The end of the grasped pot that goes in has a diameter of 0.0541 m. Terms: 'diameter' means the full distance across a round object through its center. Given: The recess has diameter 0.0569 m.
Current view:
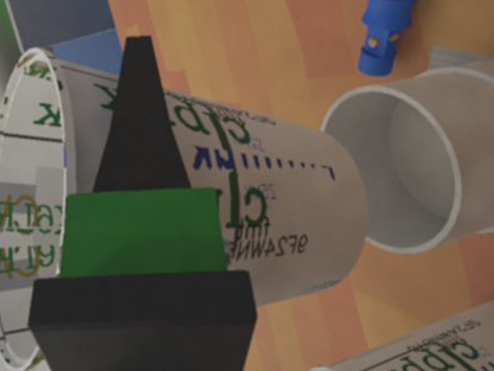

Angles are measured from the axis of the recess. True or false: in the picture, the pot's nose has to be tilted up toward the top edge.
True

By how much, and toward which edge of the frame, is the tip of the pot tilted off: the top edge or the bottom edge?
12° toward the bottom edge

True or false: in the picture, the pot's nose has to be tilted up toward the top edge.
True

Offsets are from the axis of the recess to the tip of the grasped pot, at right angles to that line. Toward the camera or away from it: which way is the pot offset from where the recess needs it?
Away

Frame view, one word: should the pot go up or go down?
up

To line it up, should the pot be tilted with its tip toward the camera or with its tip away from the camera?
Tilt it 10° with its tip toward the camera.

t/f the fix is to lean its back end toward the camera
false
